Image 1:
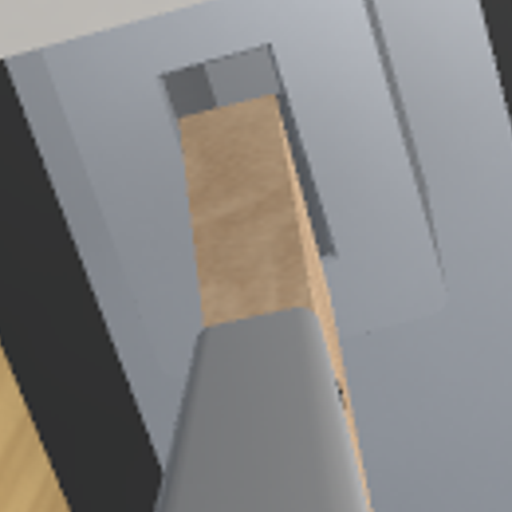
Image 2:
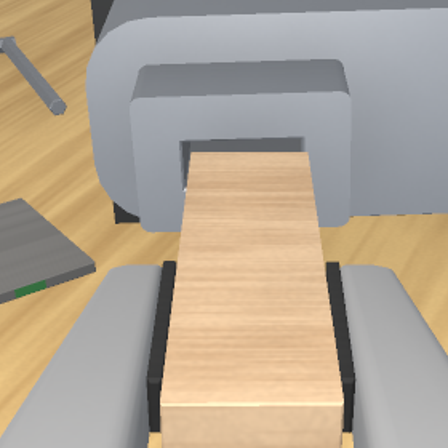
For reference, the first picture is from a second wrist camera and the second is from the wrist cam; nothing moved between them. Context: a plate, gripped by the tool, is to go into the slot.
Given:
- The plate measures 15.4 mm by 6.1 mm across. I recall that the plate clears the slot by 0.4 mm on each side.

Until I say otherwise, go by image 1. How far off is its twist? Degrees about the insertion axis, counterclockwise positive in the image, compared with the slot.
-2

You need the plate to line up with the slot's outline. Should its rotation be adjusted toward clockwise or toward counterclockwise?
It should be adjusted toward counterclockwise.

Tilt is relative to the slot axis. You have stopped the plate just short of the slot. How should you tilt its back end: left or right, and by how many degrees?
Left, 2°

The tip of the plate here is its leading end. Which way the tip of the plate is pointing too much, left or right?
It points too much to the left.

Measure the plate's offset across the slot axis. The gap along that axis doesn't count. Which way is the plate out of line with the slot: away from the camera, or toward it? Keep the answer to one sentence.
It is out of line away from the camera.
